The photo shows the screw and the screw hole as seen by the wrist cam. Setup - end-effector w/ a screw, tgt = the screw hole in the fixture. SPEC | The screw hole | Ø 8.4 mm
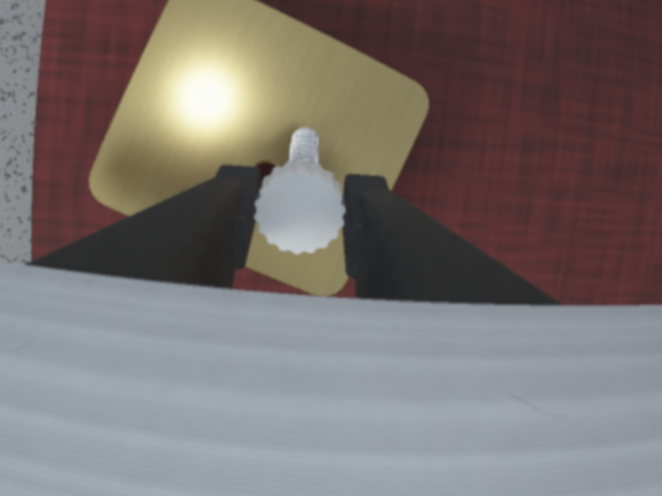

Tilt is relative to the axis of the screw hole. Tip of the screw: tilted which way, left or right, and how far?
11° to the right
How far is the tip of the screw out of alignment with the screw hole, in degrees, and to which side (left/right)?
11 degrees, right
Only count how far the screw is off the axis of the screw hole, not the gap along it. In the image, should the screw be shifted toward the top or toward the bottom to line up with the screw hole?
Toward the bottom
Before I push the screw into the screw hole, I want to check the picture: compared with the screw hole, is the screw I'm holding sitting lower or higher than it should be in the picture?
higher
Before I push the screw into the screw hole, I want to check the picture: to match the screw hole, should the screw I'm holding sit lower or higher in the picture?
lower
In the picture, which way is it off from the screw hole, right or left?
right
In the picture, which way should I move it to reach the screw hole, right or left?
left
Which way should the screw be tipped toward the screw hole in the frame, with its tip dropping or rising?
dropping
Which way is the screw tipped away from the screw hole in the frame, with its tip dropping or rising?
rising
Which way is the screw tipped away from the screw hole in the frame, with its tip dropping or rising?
rising
